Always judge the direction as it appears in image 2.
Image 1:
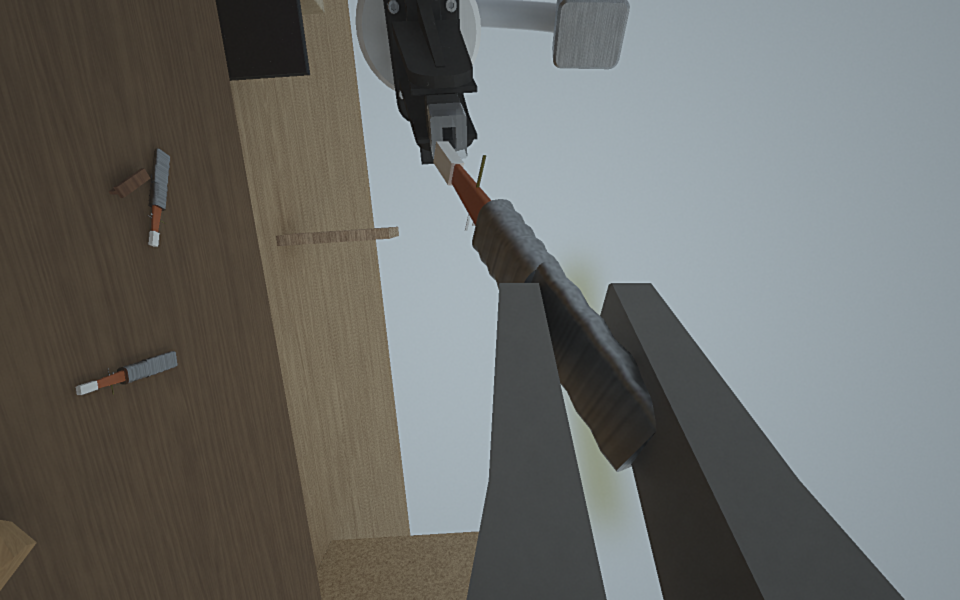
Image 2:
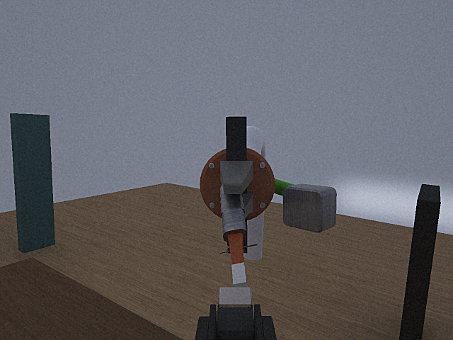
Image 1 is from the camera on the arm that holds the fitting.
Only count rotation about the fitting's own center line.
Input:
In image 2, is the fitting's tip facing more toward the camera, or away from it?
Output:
toward
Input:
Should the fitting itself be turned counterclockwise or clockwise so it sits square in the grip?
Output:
clockwise
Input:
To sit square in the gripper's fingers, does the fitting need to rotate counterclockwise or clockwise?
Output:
clockwise
